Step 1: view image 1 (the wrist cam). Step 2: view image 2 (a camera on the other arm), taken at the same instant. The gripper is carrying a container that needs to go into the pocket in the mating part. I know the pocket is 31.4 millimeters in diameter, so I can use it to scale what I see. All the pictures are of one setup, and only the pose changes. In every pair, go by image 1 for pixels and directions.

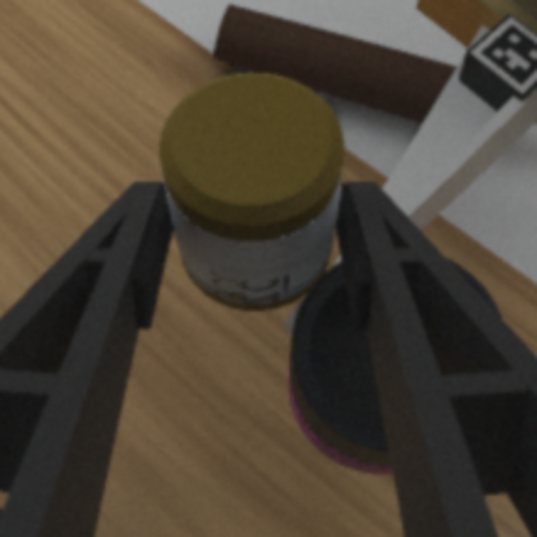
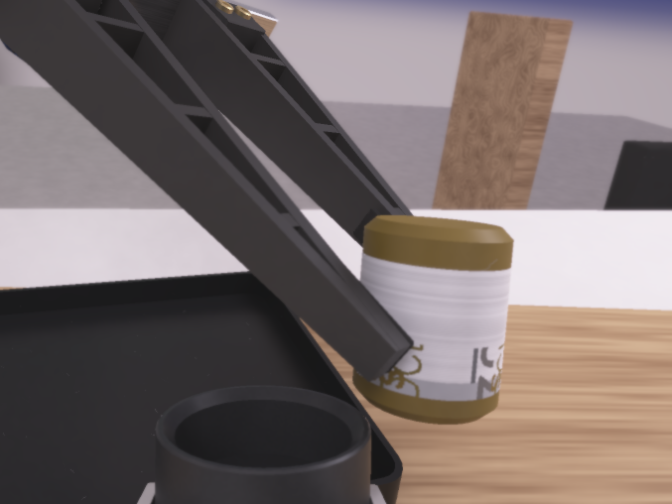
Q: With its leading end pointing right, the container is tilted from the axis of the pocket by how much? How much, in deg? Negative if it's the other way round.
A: 1

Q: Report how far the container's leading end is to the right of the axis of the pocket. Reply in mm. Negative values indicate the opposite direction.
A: -28.0

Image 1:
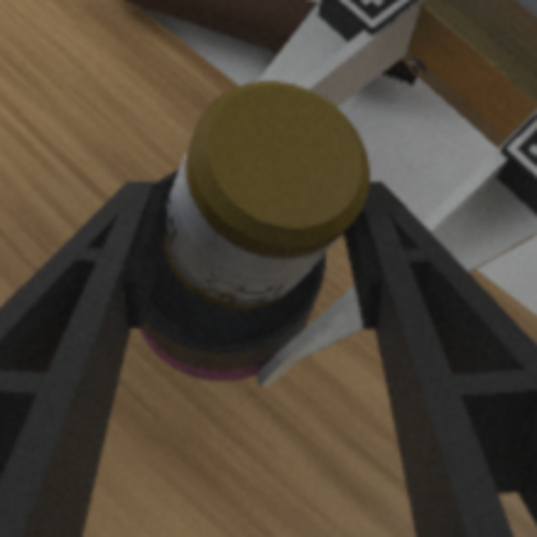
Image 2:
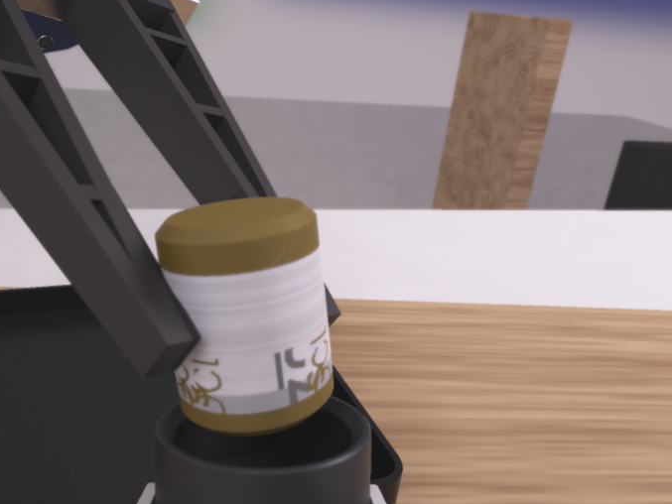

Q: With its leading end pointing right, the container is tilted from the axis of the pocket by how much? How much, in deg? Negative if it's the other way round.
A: -11

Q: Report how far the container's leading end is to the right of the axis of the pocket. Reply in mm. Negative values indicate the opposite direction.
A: 2.0

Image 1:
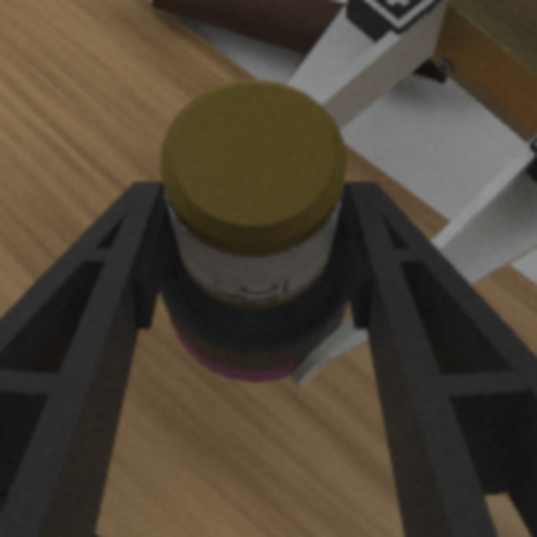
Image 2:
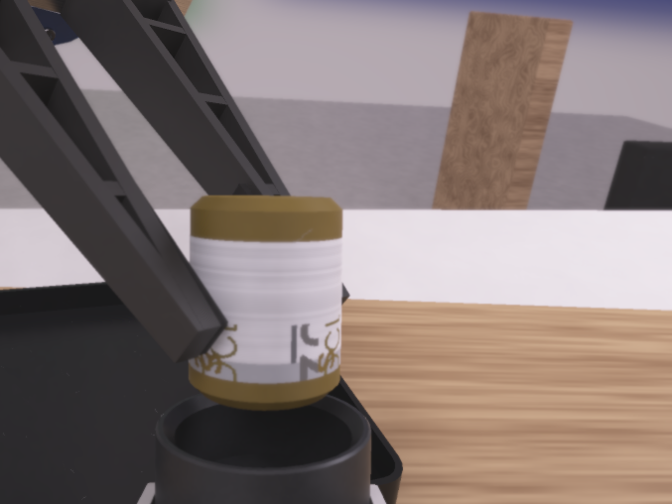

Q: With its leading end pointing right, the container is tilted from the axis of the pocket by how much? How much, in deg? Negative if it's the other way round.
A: 0

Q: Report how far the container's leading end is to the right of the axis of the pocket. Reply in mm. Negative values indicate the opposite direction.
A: 0.0

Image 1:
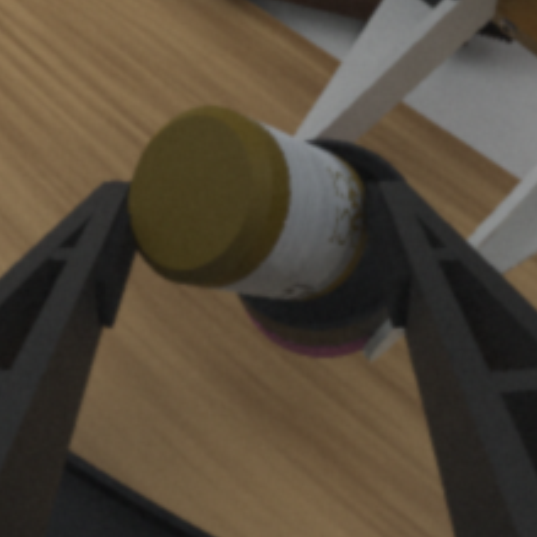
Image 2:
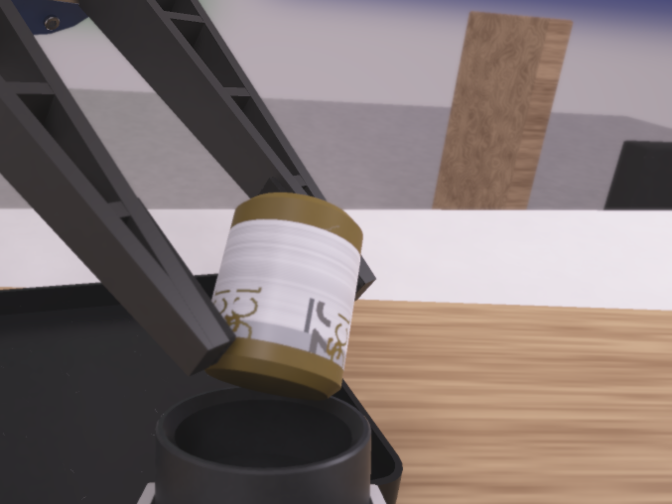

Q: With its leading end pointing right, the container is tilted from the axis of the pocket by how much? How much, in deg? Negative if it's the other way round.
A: 28

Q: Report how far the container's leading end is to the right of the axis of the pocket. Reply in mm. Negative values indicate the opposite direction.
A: -2.1

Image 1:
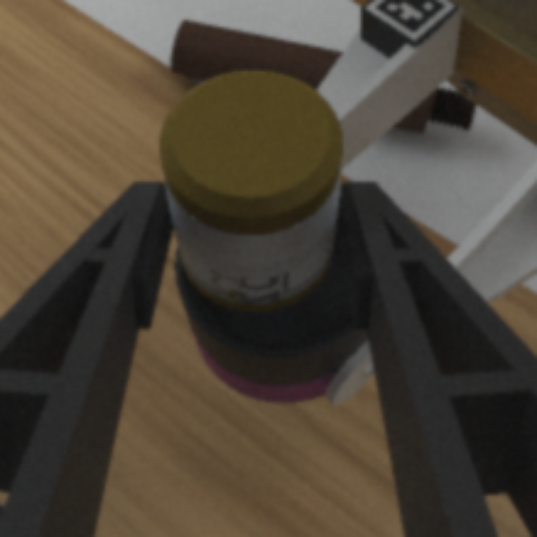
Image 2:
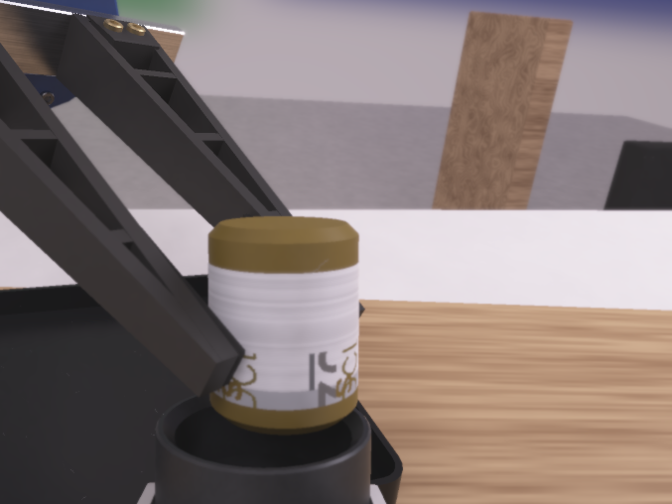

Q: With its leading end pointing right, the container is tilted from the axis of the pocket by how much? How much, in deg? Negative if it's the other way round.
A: -3

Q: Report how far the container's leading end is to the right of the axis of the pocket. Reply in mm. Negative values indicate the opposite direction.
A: -4.0
